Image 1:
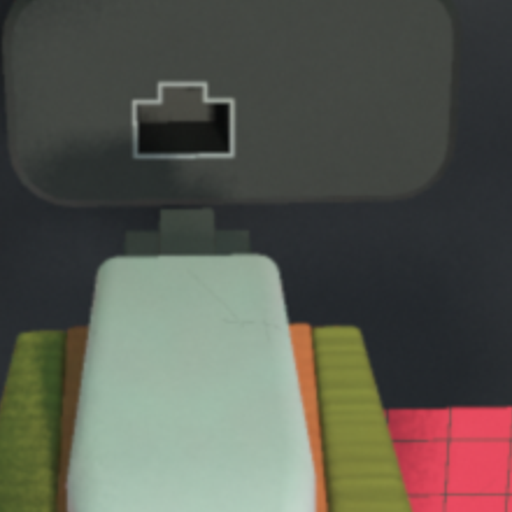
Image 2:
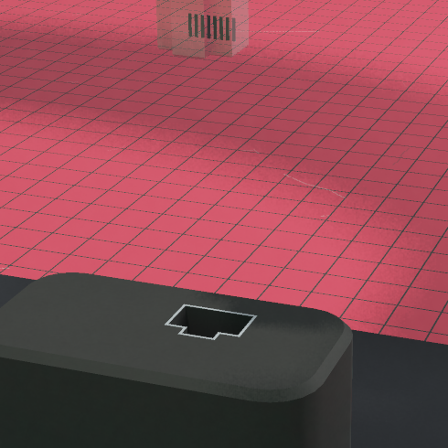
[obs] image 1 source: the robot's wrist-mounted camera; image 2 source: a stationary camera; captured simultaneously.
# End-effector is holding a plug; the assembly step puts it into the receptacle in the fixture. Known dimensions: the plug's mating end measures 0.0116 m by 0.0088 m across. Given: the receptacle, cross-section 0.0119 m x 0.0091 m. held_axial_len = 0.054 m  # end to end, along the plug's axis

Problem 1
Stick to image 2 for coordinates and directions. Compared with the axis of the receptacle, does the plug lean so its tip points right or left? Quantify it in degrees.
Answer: 0°
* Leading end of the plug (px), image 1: (187, 261)
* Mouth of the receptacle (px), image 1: (183, 128)
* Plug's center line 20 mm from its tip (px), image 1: (189, 354)
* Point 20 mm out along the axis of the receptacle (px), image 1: (185, 179)
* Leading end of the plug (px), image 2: (203, 47)
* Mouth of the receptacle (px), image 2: (211, 320)
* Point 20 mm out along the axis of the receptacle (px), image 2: (207, 204)
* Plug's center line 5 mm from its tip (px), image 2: (202, 14)
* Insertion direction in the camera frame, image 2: [-0.02, 0.91, 0.41]
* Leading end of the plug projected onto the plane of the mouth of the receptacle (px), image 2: (211, 320)
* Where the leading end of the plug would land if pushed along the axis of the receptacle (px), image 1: (183, 128)
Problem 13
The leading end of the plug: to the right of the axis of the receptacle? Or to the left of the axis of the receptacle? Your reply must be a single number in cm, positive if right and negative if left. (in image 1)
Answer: 0.00
